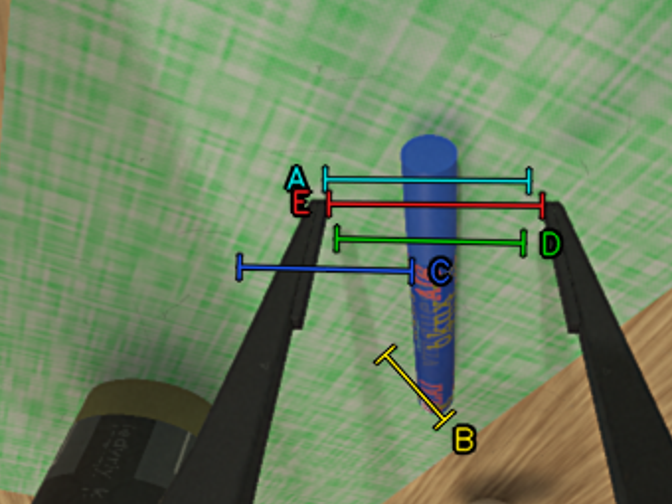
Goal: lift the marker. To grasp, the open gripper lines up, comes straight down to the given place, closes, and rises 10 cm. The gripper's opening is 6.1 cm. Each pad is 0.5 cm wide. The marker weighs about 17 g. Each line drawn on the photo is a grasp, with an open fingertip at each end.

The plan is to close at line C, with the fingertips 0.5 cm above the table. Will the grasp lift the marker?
No
